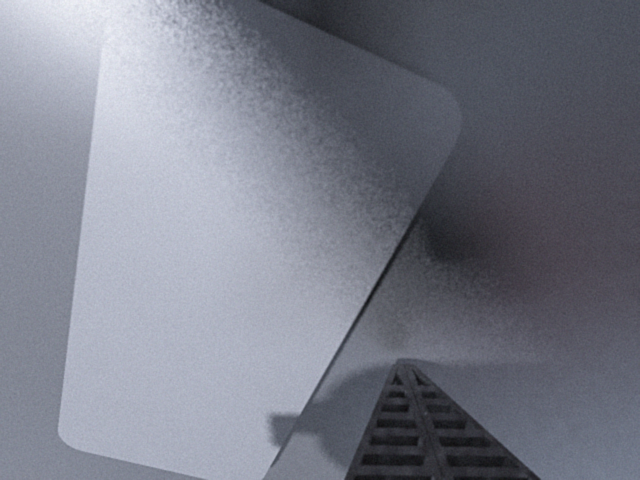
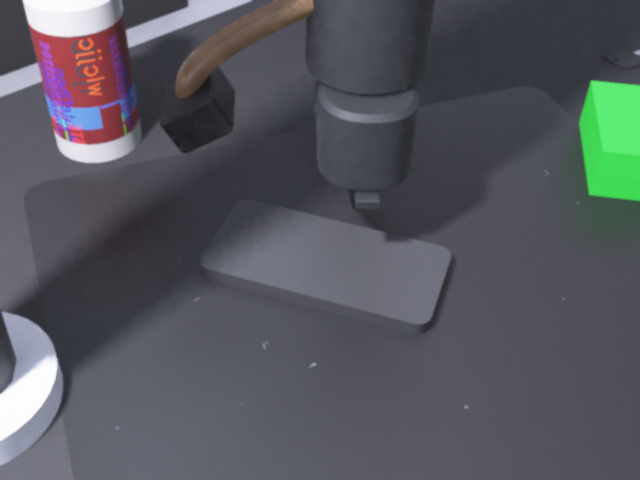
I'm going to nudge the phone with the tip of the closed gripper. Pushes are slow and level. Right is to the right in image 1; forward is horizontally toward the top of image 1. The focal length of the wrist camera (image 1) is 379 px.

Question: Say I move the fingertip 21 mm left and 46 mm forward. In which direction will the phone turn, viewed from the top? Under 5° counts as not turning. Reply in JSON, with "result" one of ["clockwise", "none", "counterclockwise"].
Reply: {"result": "counterclockwise"}
